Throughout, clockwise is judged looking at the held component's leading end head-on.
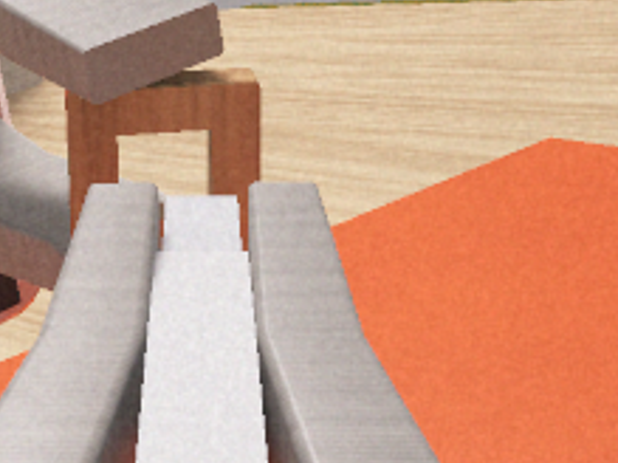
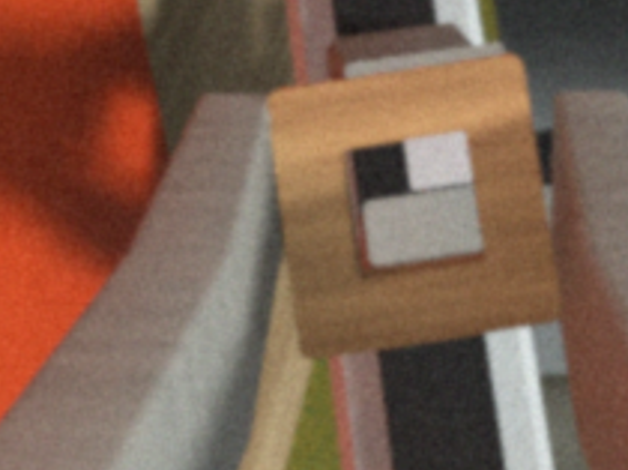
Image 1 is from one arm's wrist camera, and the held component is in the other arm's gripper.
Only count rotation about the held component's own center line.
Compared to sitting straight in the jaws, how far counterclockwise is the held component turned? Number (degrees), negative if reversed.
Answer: -8
